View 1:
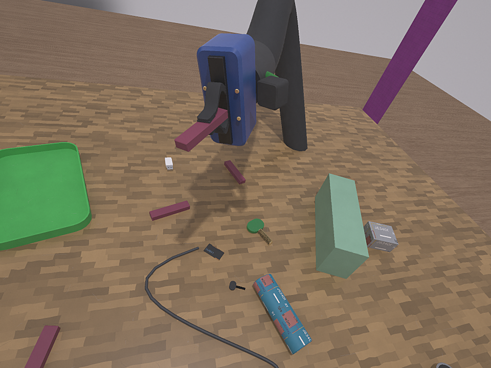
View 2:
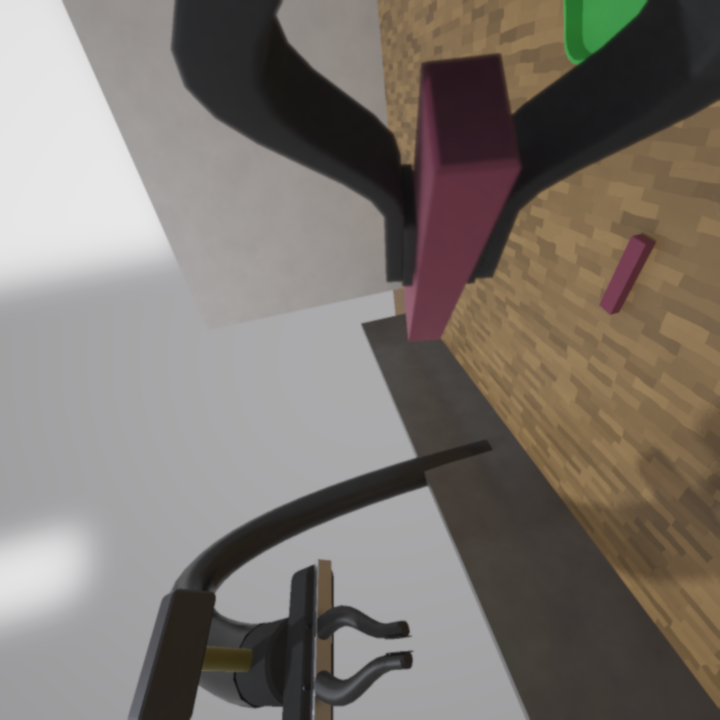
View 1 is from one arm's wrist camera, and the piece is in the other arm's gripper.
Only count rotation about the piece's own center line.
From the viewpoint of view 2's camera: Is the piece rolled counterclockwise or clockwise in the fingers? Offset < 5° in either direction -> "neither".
neither

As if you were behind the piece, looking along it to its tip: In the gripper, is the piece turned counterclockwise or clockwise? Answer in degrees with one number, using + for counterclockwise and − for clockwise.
2

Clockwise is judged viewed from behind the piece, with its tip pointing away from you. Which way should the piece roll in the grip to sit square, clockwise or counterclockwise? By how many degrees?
Clockwise, 2°

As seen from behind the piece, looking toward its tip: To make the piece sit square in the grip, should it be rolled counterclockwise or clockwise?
Clockwise
